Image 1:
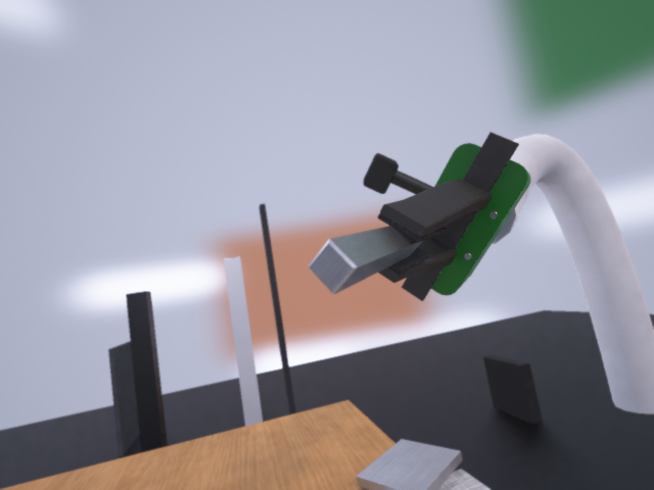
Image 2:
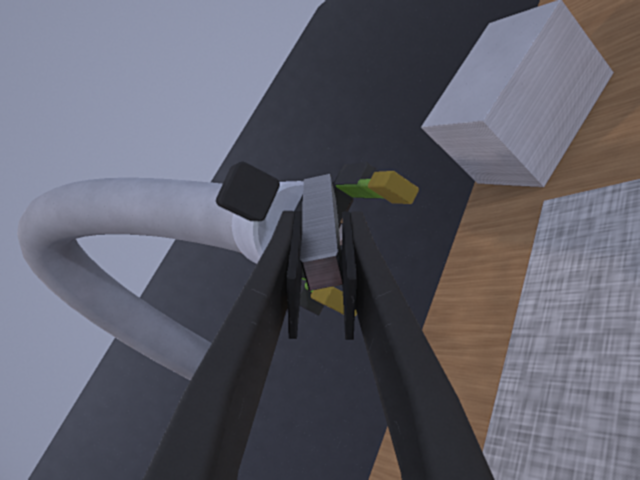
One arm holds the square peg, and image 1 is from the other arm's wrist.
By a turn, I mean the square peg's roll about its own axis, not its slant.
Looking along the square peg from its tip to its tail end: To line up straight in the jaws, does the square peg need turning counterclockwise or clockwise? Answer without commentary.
counterclockwise
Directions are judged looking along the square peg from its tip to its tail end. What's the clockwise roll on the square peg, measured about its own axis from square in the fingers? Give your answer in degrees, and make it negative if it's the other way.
13
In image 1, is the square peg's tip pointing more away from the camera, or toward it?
toward
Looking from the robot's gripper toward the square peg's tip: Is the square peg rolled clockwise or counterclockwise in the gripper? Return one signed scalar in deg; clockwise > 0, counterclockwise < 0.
-13
